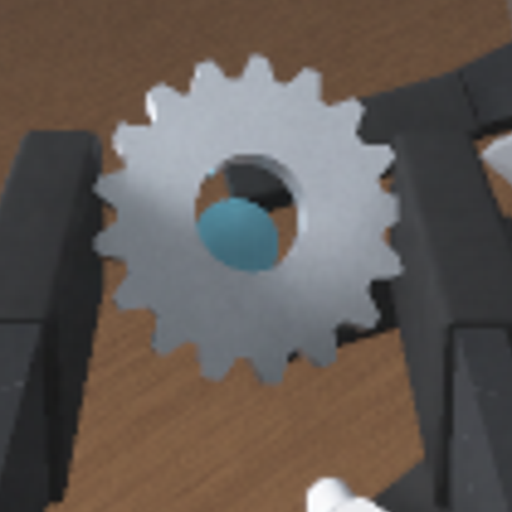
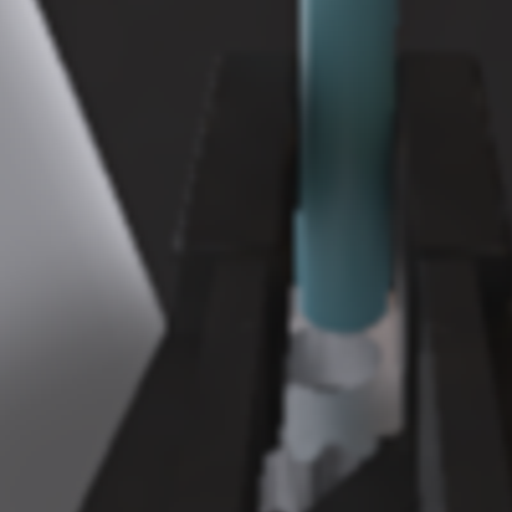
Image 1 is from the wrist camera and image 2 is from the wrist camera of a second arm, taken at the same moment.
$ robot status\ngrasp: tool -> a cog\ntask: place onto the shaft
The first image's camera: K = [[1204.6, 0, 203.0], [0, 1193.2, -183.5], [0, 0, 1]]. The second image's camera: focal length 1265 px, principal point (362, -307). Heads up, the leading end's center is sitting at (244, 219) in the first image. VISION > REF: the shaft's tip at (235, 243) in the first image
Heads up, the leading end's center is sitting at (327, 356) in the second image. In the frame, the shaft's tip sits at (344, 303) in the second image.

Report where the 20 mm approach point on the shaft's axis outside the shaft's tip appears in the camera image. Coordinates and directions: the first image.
(233, 229)
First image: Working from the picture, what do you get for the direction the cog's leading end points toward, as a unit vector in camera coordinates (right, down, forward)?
[-0.06, 0.41, 0.91]
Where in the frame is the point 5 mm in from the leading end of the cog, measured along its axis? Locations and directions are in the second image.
(327, 398)
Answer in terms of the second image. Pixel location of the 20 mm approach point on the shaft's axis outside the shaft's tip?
(342, 458)
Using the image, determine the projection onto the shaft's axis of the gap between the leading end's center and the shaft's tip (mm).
5.3
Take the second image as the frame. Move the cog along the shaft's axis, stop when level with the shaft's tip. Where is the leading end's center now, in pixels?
(327, 314)
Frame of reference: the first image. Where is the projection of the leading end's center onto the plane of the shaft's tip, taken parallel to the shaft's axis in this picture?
(244, 223)
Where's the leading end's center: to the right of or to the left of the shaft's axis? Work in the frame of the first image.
right
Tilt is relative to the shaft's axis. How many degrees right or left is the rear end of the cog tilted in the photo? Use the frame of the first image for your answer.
5.5° right.
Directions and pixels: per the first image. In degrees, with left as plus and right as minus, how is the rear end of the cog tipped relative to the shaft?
-5.5°
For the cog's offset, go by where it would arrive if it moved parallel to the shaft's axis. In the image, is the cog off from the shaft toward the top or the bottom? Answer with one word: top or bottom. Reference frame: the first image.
top
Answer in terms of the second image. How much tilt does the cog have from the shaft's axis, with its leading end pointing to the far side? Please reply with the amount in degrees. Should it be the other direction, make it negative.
5.5
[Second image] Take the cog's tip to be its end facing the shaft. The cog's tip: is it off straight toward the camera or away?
Away, by 5.5°.
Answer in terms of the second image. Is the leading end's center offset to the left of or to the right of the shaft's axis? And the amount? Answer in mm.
1.9 mm left
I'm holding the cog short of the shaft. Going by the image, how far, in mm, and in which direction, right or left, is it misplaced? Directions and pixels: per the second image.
1.9 mm, left
